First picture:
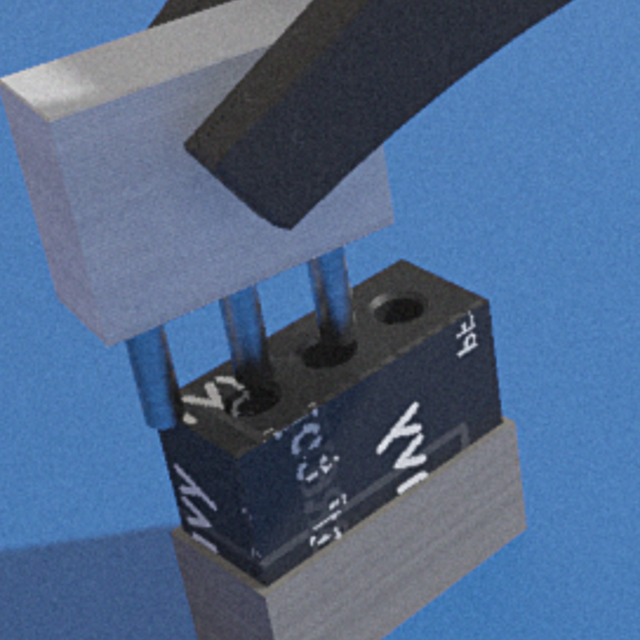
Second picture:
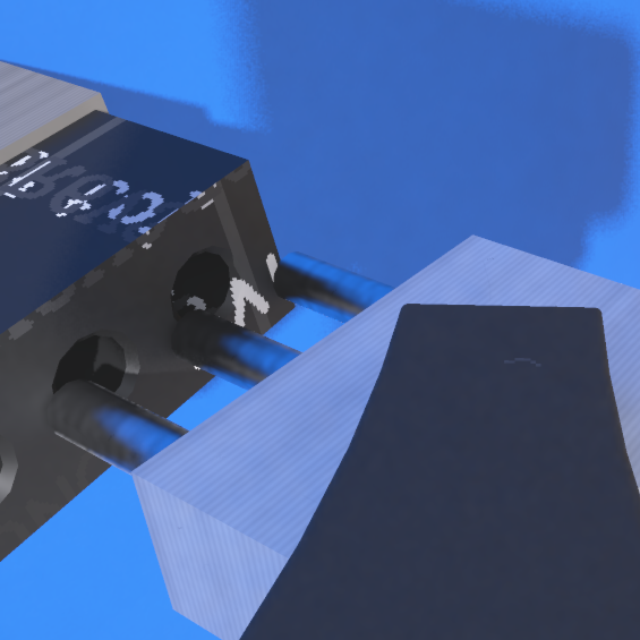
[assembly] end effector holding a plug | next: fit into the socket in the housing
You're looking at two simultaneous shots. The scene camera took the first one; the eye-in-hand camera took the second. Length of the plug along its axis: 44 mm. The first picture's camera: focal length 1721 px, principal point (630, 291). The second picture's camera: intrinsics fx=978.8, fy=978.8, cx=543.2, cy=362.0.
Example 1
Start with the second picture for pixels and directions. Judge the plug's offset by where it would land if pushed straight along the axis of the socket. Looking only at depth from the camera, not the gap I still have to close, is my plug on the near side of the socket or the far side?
It's on the far side.
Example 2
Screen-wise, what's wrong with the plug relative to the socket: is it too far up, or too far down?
It's too far up on the screen.
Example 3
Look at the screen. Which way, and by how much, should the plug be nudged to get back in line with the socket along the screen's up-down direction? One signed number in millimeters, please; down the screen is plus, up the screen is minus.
+6 mm
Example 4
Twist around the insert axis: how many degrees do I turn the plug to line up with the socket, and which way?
9.3°, counterclockwise
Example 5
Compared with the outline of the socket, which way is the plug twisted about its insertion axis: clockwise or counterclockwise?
It's twisted clockwise.
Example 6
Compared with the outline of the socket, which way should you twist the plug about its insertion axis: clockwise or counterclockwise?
Twist it counterclockwise.
